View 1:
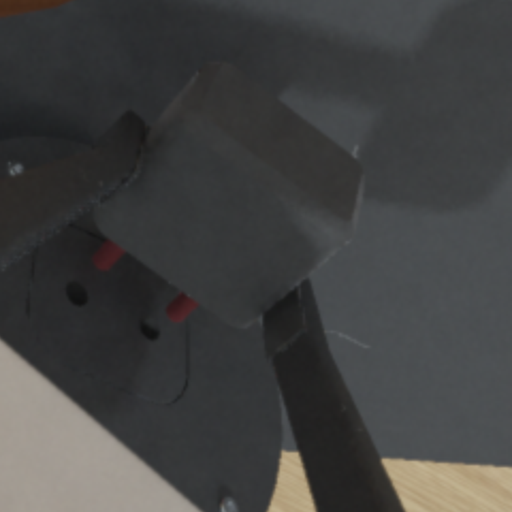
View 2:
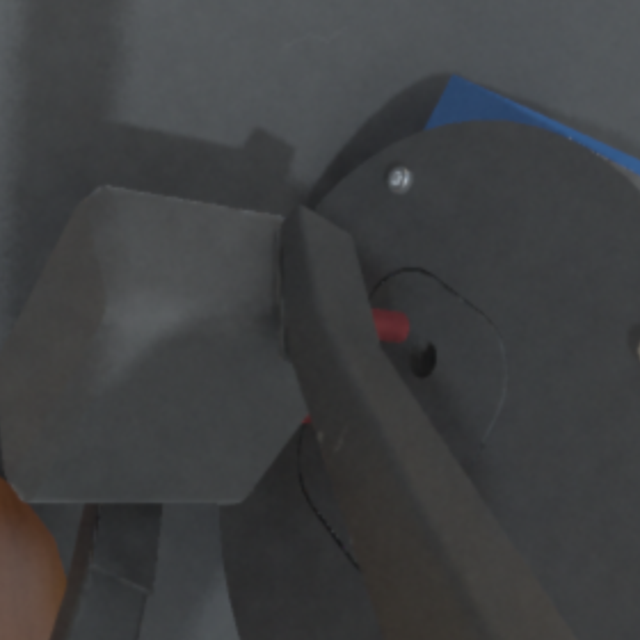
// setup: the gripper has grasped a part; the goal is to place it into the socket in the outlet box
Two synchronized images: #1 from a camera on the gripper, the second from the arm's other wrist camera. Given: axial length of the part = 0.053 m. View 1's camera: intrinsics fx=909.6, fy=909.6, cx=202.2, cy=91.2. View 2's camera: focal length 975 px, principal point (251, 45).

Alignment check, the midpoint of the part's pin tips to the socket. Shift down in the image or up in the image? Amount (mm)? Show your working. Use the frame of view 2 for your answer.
Leading end at (369, 369), socket at (393, 414)
Gap along the axis ≈ 2.9 mm
Pushed straight in, it lands at (383, 373)
Its miss has a component of 37.5 px up in the image
Scale that way ≈ 6.91 px/mm
Offset = 37.5 / 6.91 = 5.4 mm
Answer: 5.4 mm down
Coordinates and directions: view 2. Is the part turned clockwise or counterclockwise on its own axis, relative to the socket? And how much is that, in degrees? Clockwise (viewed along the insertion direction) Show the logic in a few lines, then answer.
Across its leading end, its midline runs from (364, 358) to (375, 380)
Matched to the socket, that would run from (362, 362) to (377, 377)
So it's rolled about 20° clockwise
Answer: 20 deg clockwise
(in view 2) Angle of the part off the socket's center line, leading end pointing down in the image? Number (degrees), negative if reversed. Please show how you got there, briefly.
Leading end at (369, 369)
50 mm back along its center line: (63, 342)
If it were straight, that would be at (87, 289)
The difference has a component of 57.9 px down in the image
At about 8.25 px/mm, that's 57.9 / 8.25 = 7.0 mm
Its back end leans asin(7.0 / 50) = 8° that way, so its leading end points up in the image
Answer: -8
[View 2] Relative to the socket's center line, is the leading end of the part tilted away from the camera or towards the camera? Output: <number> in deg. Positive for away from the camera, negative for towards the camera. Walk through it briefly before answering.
If it were straight, the part would be seen about 47° from end-on
It's seen about 51° from end-on
Its back end leans 51 - 47 = 4° away from the camera, so its leading end points towards the camera
Answer: -4
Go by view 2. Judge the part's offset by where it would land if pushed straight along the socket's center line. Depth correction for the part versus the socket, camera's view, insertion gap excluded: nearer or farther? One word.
nearer
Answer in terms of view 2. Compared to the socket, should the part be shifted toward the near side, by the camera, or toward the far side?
Toward the near side, 3.9 mm.
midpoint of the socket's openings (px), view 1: (114, 311)
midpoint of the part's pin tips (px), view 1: (137, 288)
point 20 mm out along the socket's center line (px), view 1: (177, 267)
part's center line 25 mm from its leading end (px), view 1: (201, 223)
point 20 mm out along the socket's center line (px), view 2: (292, 389)
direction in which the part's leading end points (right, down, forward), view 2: [0.84, 0.23, 0.49]
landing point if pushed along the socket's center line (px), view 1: (128, 294)
